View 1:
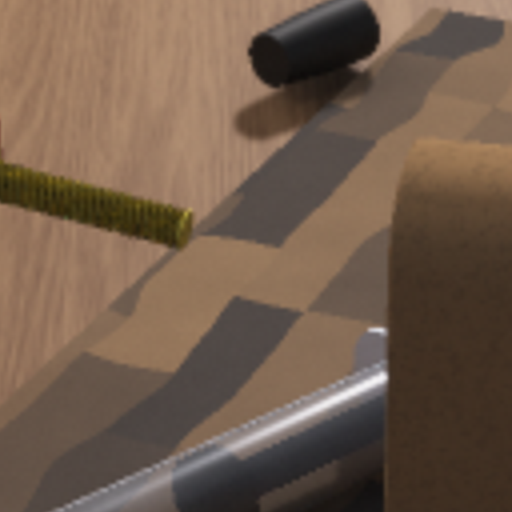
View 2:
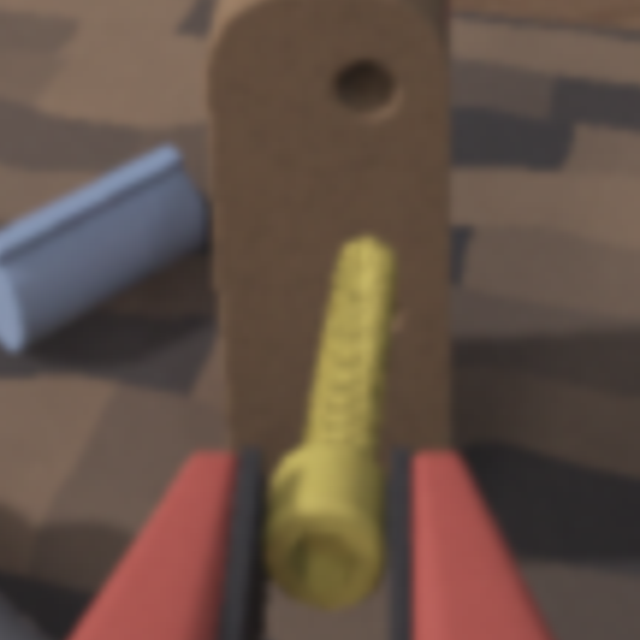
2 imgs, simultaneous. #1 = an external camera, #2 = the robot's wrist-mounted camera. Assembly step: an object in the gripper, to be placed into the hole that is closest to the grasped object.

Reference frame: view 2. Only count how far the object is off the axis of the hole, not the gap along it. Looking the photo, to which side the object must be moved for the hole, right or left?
Left
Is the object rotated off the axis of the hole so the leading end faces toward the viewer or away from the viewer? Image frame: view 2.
away
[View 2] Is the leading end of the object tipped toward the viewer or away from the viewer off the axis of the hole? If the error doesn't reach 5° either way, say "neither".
away
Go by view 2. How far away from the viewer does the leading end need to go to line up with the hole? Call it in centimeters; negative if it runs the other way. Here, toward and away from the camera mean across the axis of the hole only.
0.12
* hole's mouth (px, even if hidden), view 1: (400, 256)
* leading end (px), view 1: (187, 230)
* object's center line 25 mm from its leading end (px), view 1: (18, 186)
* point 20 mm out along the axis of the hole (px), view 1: (259, 241)
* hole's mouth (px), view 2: (365, 91)
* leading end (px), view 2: (368, 266)
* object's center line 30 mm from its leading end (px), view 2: (332, 501)
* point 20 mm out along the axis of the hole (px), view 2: (360, 206)
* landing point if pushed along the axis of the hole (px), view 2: (374, 82)
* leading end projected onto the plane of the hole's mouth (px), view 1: (399, 252)
